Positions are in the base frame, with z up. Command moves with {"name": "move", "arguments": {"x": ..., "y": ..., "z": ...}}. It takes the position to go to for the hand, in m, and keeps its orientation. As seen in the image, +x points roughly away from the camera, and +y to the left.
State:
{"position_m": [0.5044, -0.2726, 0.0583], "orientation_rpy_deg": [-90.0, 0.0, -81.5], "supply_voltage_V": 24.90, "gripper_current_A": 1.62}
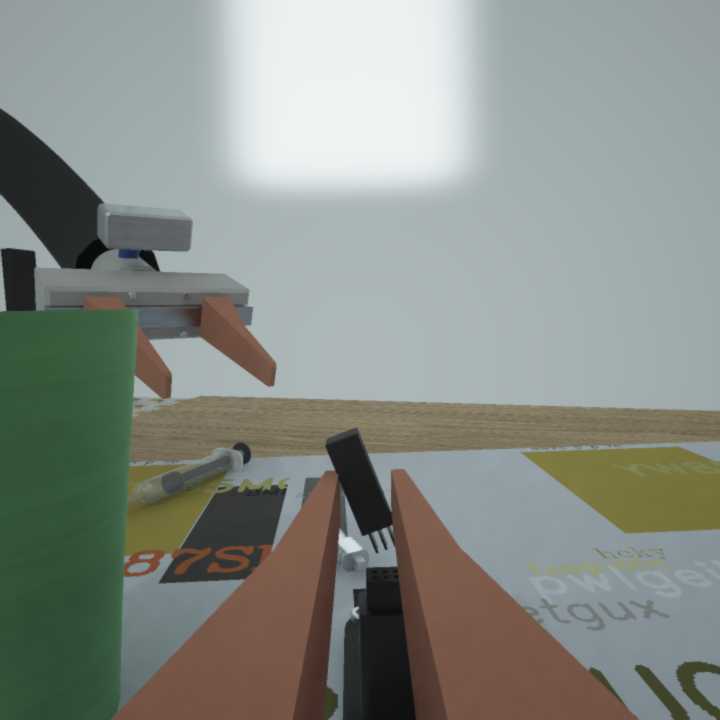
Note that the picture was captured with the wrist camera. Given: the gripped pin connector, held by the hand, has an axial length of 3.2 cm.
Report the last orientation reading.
[-90.0, 0.0, -81.5]

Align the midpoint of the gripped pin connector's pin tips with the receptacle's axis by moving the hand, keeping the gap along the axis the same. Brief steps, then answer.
Now at [0.5044, -0.2726, 0.0583]
Move by [-0.0107, -0.0009, 0.0000]
x: 0.5044 - 0.0107 = 0.4937
y: -0.2726 - 0.0009 = -0.2735
z: 0.0583 + 0.0000 = 0.0583
Answer: {"name": "move", "arguments": {"x": 0.4937, "y": -0.2735, "z": 0.0583}}
